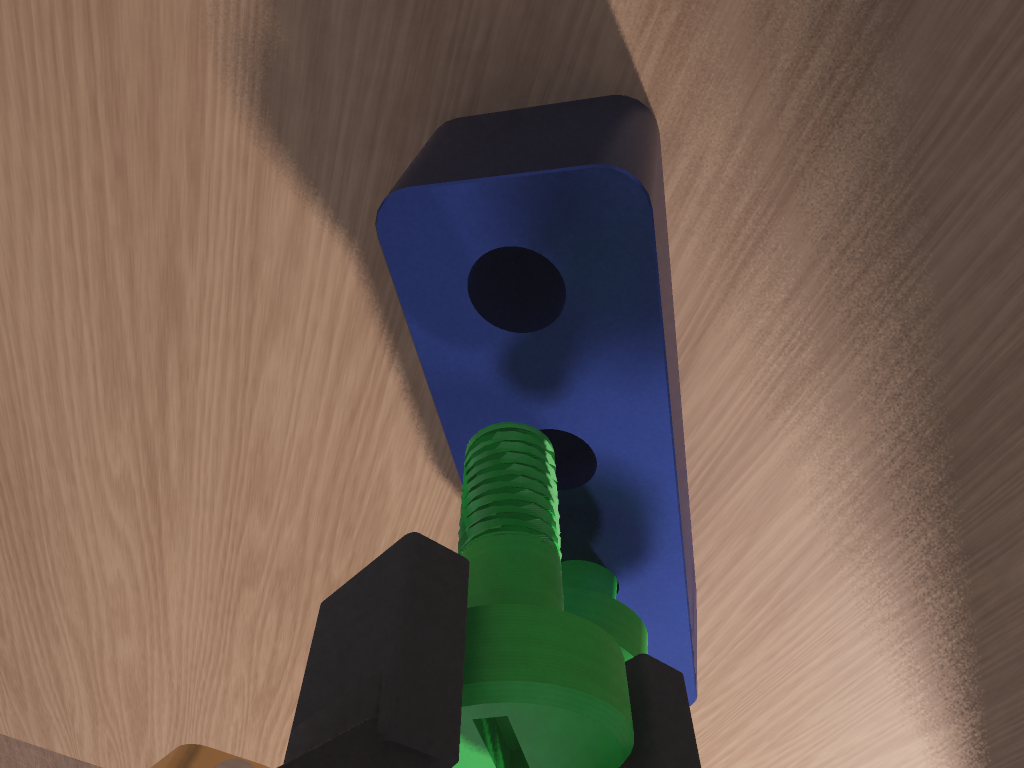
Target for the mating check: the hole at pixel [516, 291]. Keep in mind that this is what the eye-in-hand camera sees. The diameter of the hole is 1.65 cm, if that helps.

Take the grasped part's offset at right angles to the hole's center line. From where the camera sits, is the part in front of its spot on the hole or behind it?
behind
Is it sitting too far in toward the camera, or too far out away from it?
Too far out away from it
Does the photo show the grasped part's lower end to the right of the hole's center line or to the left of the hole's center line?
right
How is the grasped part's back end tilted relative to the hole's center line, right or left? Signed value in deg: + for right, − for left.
11
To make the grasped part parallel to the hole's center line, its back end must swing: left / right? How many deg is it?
left, 11°
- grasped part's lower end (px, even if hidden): (509, 452)
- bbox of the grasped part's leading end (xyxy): [468, 422, 551, 481]
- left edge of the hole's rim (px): (468, 276)
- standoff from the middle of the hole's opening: 11.4 mm
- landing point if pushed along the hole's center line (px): (521, 410)
